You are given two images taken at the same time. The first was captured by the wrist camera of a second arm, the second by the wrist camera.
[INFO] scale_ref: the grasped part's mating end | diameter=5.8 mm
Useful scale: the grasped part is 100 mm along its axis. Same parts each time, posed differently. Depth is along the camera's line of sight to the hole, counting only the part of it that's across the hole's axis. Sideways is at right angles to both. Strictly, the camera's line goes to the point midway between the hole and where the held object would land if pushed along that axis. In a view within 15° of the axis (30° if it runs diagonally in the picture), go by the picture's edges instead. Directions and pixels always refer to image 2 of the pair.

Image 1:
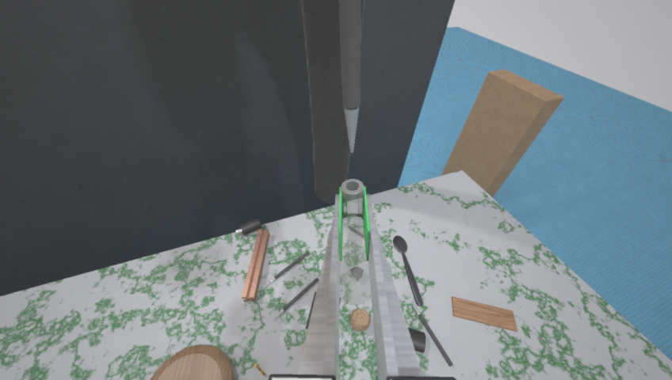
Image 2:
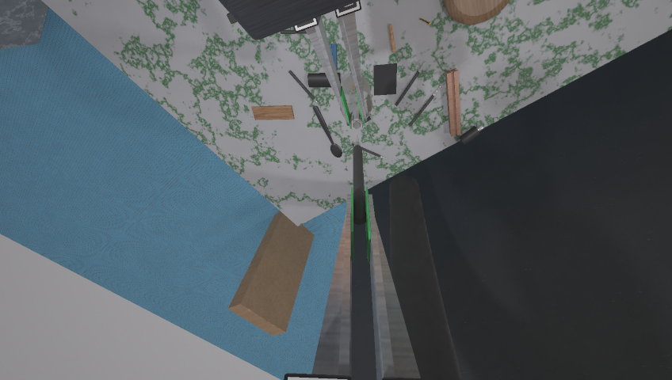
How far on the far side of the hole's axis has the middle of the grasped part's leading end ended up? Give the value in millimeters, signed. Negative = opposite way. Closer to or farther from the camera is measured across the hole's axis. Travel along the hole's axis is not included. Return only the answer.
0.0

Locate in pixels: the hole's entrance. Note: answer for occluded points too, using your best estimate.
[356, 125]

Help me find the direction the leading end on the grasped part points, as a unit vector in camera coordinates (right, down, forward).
[0.05, -0.61, 0.79]

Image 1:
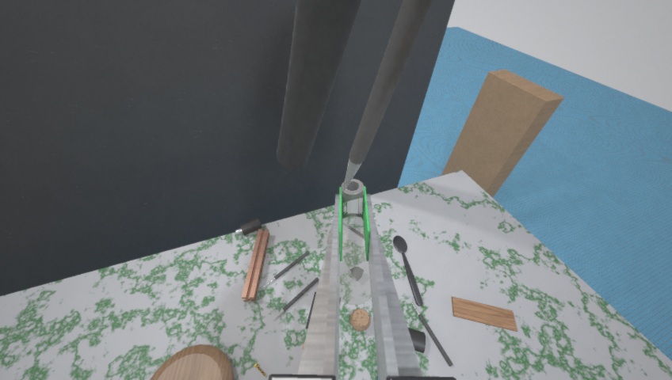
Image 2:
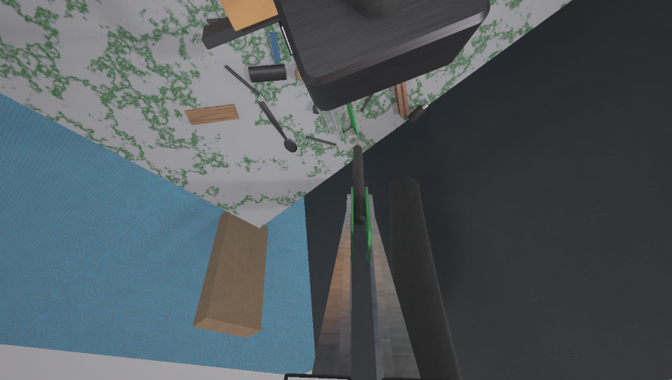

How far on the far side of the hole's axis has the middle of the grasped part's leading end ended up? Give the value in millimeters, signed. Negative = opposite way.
-4.7

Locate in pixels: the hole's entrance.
[352, 140]

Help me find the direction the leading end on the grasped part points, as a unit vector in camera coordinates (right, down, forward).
[0.05, -0.61, 0.79]

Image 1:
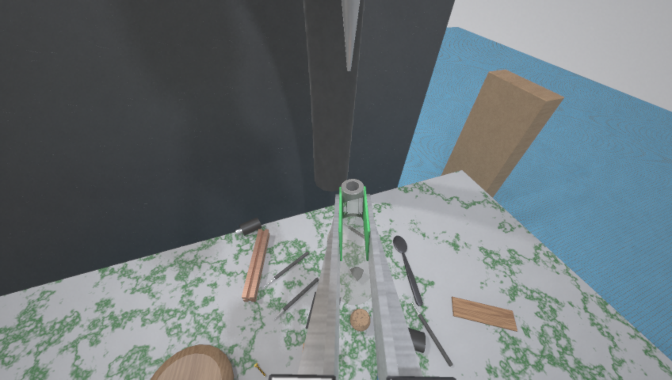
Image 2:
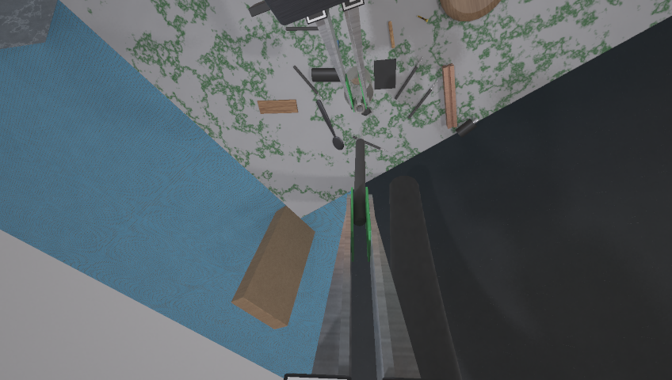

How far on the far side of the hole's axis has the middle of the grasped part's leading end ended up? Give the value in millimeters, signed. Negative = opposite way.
-5.9

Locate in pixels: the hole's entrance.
[359, 108]

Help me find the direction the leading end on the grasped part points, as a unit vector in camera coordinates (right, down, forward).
[0.08, -0.68, 0.73]

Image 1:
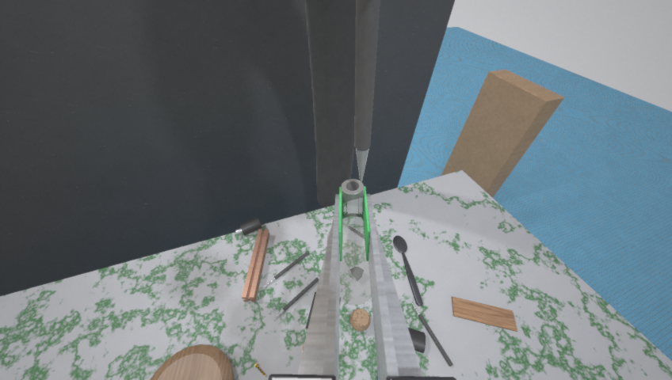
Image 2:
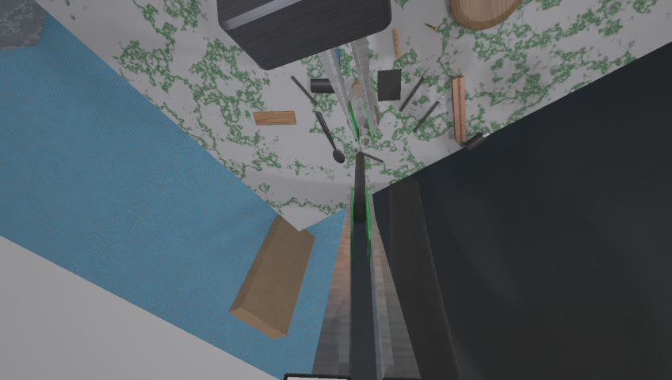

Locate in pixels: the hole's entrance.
[365, 141]

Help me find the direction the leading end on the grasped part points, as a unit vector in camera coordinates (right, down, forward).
[0.08, -0.54, 0.84]

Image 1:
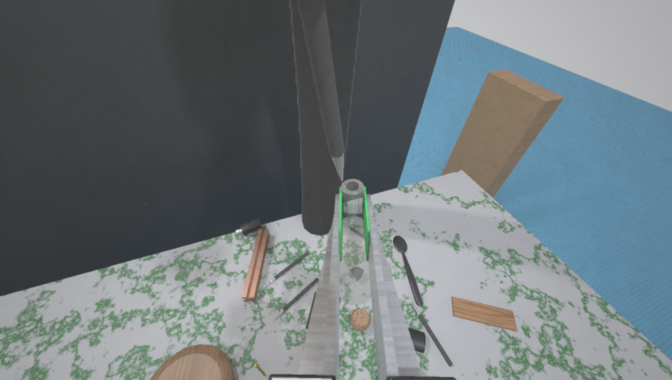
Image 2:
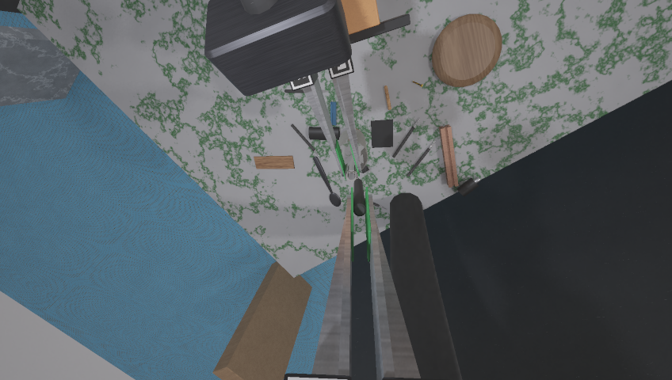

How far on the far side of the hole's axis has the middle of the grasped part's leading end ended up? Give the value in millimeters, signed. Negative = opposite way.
1.0

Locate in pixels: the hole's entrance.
[351, 176]

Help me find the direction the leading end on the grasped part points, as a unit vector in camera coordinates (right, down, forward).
[0.07, -0.21, 0.98]
